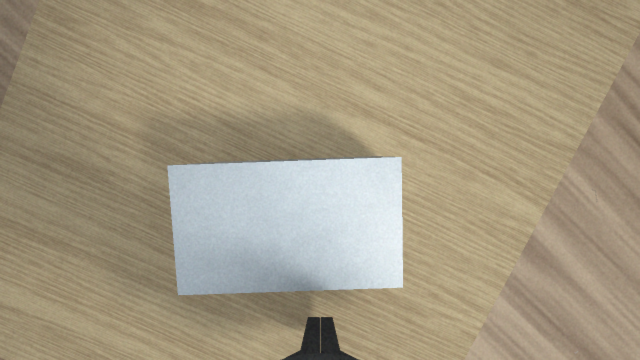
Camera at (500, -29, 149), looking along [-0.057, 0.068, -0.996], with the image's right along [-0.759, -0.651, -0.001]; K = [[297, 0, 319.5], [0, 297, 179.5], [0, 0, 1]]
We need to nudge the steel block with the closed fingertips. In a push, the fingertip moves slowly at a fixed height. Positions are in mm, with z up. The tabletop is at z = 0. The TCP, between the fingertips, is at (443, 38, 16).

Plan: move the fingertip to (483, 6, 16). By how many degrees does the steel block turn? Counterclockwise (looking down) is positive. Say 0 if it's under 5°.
0

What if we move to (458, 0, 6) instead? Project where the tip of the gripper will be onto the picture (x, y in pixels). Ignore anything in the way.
(347, 252)

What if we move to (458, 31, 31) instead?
(302, 327)
